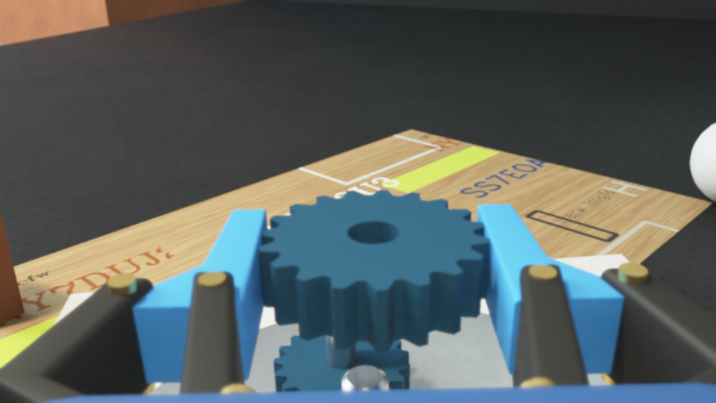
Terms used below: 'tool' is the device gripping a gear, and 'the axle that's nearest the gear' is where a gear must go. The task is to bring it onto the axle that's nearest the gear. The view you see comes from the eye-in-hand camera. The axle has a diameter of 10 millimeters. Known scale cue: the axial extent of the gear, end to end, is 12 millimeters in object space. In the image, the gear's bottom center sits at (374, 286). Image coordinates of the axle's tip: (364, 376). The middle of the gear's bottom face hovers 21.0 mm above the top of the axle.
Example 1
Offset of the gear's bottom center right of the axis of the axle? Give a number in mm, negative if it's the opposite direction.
2
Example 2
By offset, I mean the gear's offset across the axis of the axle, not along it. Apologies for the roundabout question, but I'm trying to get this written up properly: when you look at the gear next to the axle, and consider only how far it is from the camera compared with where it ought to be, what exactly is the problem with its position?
It's too far from the camera
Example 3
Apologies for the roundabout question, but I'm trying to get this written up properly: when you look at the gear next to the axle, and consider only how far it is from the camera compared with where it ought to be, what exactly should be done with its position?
Move it closer to the camera
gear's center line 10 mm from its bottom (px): (373, 242)
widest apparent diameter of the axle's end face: 36 px
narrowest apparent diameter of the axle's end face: 23 px
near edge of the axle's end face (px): (364, 387)
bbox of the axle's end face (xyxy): [346, 365, 382, 387]
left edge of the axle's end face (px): (346, 376)
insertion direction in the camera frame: [0.02, 0.92, 0.39]
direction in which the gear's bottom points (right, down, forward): [0.02, 0.92, 0.39]
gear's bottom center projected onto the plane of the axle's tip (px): (375, 370)
